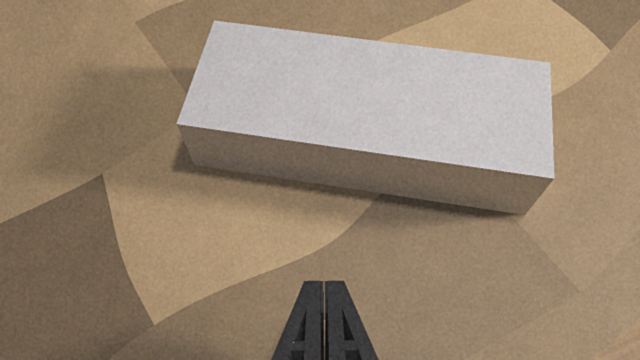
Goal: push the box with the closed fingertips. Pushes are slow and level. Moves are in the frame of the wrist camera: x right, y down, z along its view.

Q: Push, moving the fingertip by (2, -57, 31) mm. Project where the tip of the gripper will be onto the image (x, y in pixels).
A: (331, 112)

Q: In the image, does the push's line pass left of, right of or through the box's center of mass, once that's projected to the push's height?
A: Left of it

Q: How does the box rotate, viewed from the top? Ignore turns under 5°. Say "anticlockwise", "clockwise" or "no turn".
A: clockwise

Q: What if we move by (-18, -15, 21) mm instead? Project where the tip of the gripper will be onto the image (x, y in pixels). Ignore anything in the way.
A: (264, 244)
